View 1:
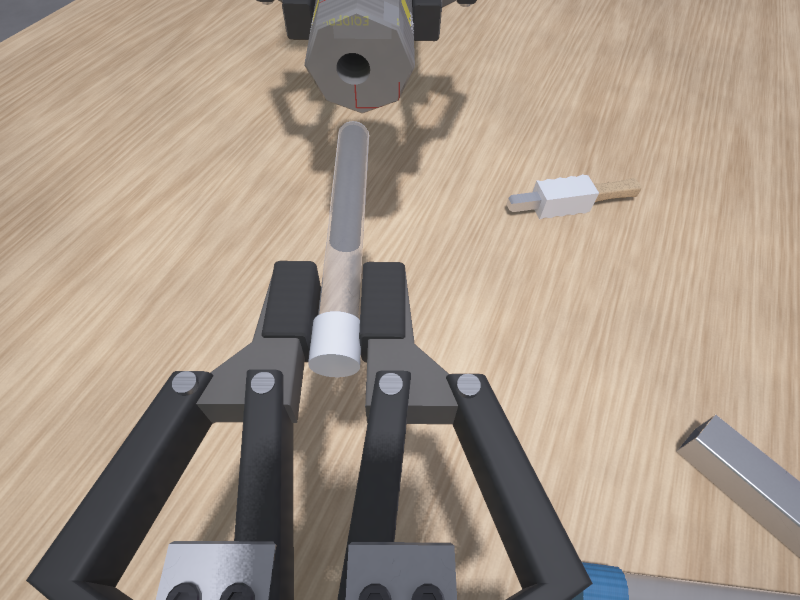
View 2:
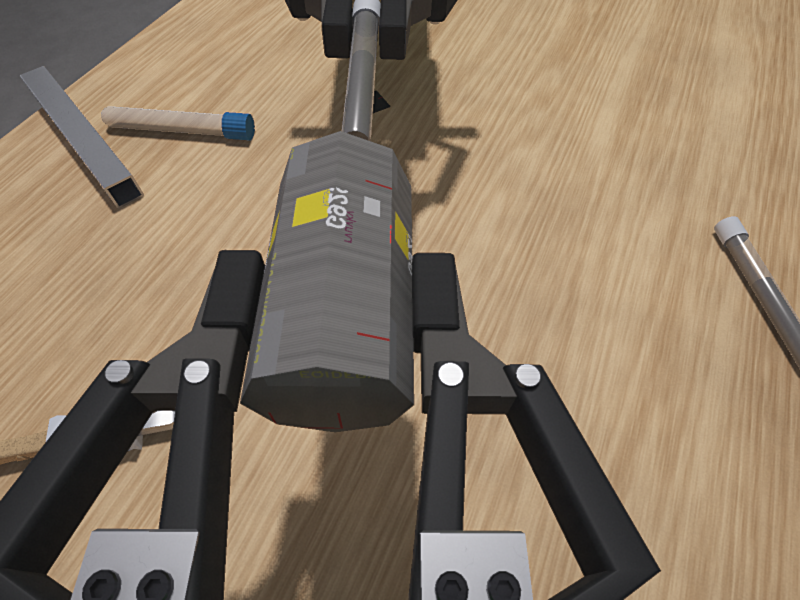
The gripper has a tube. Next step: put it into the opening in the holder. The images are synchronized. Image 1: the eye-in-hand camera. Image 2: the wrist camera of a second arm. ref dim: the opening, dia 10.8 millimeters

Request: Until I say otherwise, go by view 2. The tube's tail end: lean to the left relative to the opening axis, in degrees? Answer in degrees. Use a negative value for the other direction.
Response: -1
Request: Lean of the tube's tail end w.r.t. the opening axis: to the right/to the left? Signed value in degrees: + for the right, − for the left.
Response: 1
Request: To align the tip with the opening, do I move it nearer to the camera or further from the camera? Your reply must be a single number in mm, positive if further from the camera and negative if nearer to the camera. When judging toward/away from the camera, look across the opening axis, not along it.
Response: -5.9
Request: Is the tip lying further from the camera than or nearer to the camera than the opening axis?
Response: further
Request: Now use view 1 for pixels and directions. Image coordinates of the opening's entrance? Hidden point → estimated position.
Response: (353, 69)
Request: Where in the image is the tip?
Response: (354, 133)
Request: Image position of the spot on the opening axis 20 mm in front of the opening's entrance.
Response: (350, 107)
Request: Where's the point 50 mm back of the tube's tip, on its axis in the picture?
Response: (342, 263)
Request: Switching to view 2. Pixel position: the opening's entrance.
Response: (353, 184)
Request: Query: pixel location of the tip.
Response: (355, 142)
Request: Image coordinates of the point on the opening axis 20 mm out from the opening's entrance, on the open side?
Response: (357, 135)
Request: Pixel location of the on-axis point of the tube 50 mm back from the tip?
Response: (363, 49)
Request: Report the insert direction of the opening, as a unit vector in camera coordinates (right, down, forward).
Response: [0.00, 0.84, -0.54]
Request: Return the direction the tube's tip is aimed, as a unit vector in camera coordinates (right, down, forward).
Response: [-0.01, 0.84, -0.54]
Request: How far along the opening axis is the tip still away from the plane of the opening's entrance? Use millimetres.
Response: 24.1 mm
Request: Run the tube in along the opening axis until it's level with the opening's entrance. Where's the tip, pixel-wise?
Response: (351, 199)
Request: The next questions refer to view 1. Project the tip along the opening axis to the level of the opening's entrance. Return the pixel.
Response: (357, 85)
